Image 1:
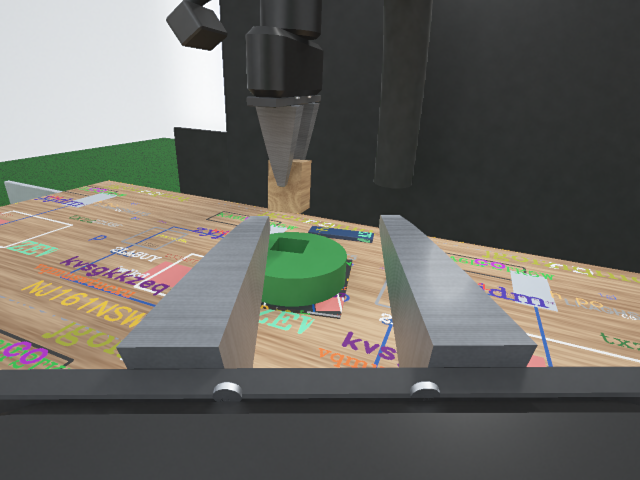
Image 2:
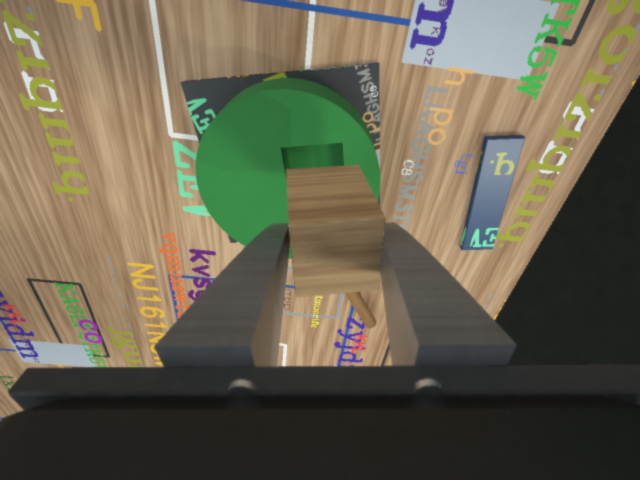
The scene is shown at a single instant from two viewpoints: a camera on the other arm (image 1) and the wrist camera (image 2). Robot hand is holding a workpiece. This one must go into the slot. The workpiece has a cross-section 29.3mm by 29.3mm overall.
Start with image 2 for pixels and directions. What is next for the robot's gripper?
Tilt the workpiece's back end 7° left, pivoting on its leading end. Turn it 4° counterclockwise, as seen from its back end. Move the workpiece 5 mm left and 3 mm to the far side. Then push it straight in.

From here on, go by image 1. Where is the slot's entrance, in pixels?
(290, 245)

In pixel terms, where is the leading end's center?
(289, 209)

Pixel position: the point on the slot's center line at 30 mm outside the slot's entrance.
(290, 214)

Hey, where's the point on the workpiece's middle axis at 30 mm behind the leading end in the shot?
(290, 175)

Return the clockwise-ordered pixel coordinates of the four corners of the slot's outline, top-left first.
(278, 237), (309, 240), (302, 253), (269, 249)

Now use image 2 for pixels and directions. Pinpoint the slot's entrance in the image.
(314, 174)

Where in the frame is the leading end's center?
(323, 199)

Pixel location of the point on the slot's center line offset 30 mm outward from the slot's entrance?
(312, 203)

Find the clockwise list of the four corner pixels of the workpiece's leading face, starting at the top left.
(286, 169), (358, 164), (356, 226), (291, 231)

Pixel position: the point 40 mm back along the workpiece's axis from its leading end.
(336, 254)

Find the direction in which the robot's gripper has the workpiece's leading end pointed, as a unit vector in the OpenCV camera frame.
[-0.12, -0.56, 0.82]

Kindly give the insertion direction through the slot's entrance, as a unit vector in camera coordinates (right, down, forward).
[0.00, -0.58, 0.81]

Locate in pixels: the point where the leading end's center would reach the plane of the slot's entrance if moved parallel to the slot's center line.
(324, 168)

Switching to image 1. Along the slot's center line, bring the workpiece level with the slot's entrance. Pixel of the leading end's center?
(288, 242)
